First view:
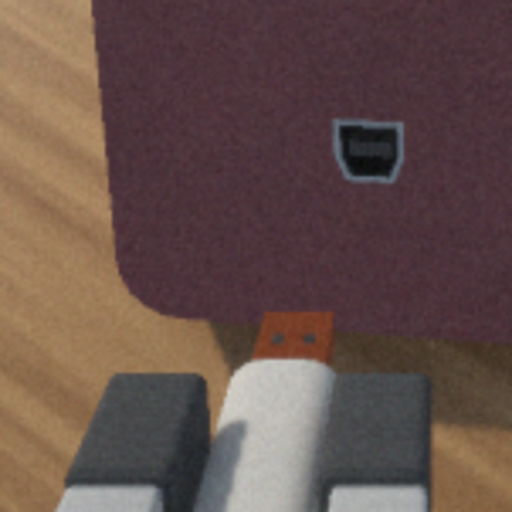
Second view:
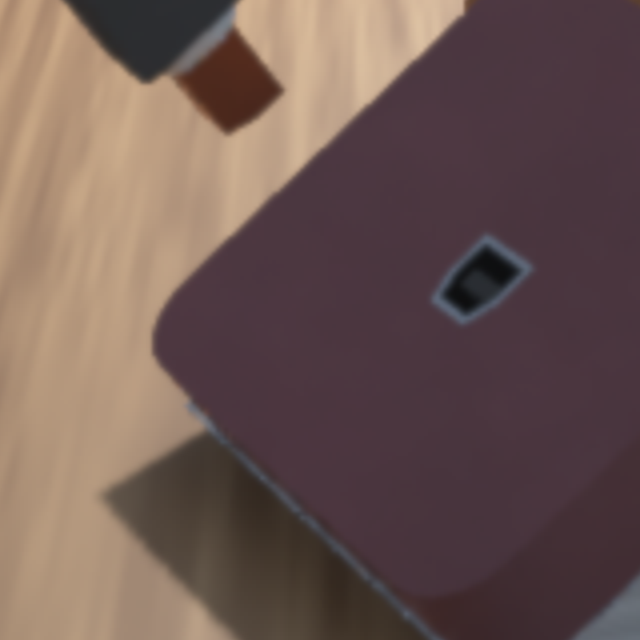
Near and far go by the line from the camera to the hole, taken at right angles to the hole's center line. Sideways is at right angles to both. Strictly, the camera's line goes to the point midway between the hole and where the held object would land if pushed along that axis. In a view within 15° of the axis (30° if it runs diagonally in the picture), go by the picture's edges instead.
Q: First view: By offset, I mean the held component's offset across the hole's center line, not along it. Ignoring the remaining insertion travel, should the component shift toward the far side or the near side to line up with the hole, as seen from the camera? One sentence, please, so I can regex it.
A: It should shift toward the near side.
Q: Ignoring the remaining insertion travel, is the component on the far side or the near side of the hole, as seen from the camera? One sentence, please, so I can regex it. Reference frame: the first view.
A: It is on the far side.
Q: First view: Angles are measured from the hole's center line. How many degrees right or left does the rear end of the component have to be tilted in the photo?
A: 8° left.
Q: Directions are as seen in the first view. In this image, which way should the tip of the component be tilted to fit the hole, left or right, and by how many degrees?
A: Right, 8 degrees
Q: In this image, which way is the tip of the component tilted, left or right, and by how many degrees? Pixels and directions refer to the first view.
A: Left, 8 degrees
